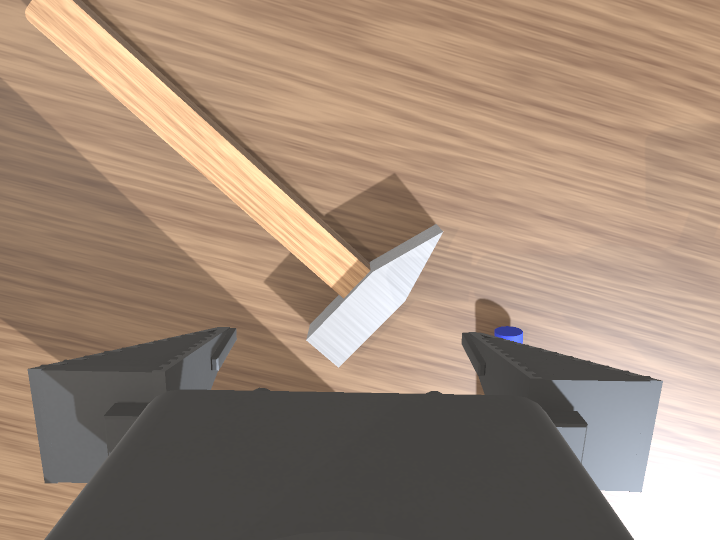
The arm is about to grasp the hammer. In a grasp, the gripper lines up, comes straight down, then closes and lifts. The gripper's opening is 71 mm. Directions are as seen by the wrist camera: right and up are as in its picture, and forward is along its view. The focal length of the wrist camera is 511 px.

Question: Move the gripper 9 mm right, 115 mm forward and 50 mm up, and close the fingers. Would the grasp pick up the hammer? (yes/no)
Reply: no

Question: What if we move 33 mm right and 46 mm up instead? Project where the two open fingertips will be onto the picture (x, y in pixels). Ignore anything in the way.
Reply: (341, 188) and (564, 194)

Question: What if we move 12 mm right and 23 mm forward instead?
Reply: (285, 325) and (482, 329)

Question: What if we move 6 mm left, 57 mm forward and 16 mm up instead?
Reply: (254, 278) and (420, 282)

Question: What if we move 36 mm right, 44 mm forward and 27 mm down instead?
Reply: (352, 387) and (527, 391)

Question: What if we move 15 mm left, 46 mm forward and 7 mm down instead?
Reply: (226, 336) and (401, 340)

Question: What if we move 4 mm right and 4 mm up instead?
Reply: (249, 319) and (473, 324)

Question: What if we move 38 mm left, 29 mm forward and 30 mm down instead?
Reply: (152, 405) and (343, 408)
